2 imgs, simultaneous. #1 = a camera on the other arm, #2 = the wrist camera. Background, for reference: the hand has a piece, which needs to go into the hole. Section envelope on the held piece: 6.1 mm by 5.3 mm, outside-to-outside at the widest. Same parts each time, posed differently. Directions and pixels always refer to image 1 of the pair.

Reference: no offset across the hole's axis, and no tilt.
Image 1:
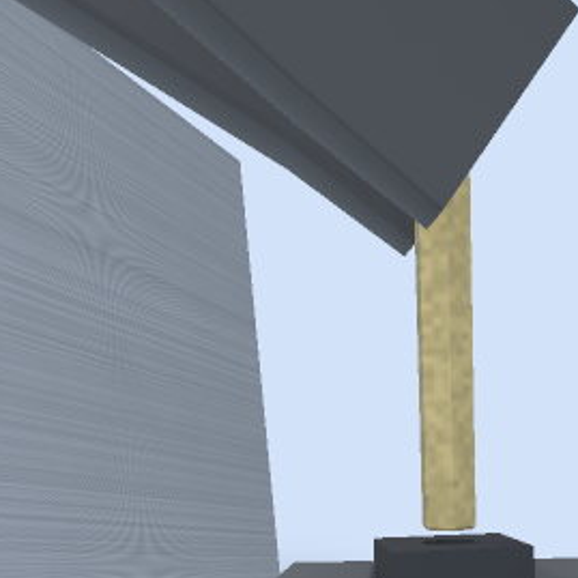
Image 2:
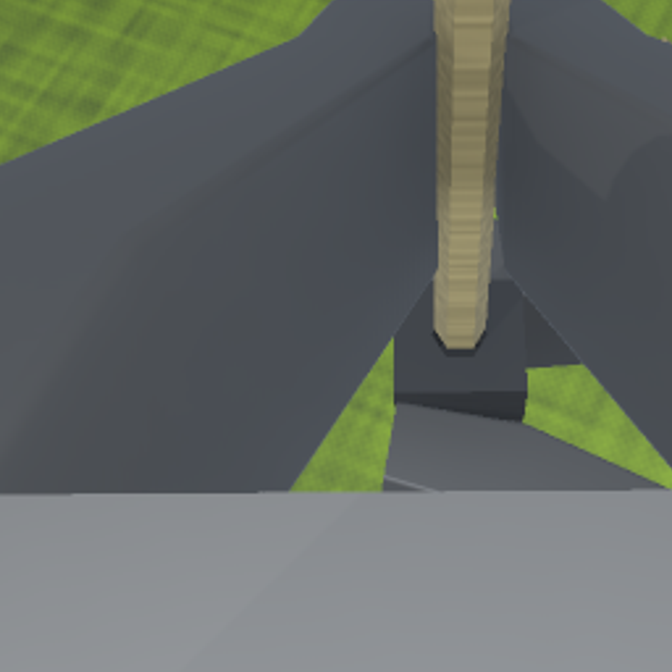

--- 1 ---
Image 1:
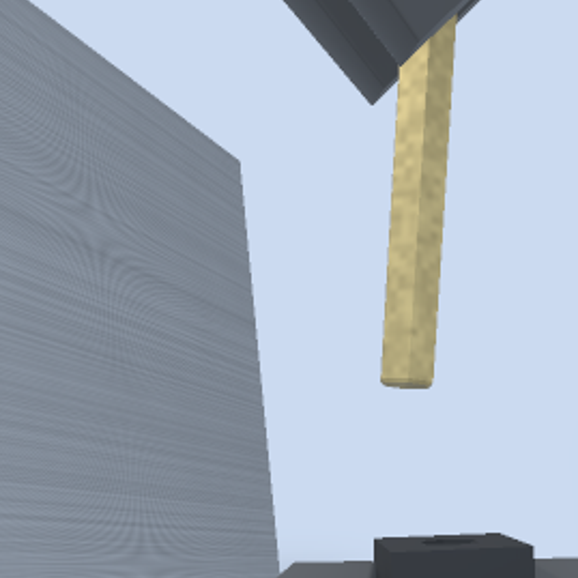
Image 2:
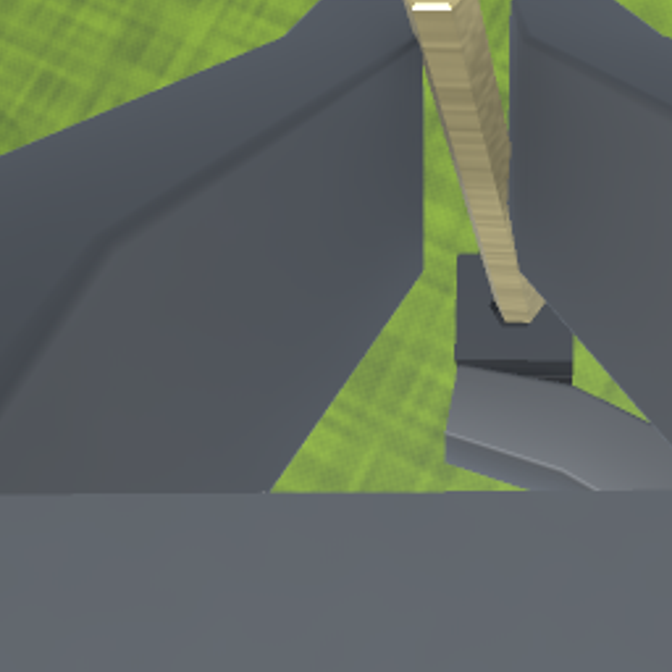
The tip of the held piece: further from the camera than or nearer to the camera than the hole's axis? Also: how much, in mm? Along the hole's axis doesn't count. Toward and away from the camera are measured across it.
1.9 mm nearer

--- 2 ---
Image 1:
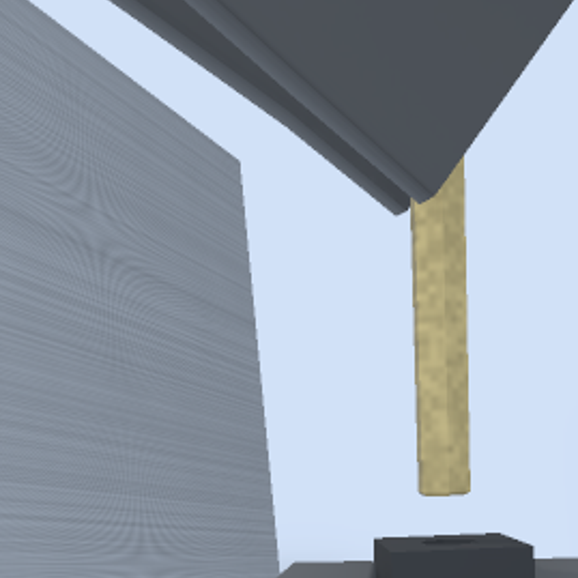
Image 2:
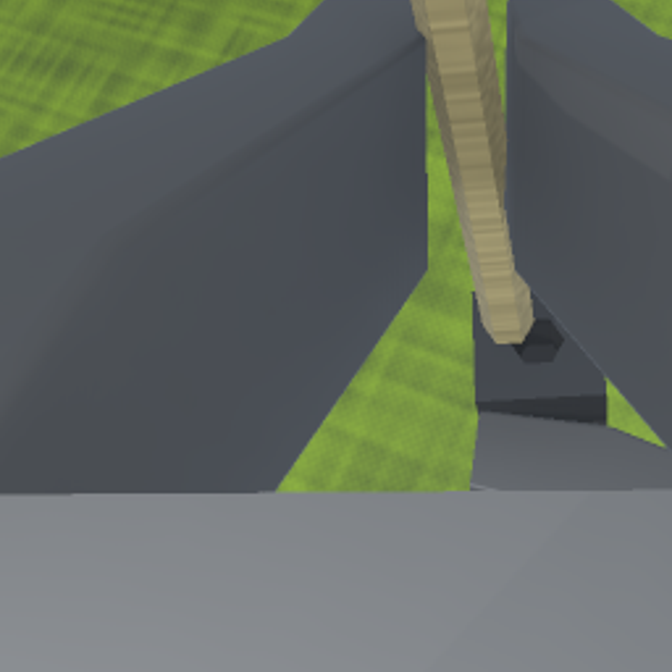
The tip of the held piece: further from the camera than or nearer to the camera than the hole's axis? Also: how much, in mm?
3.1 mm further
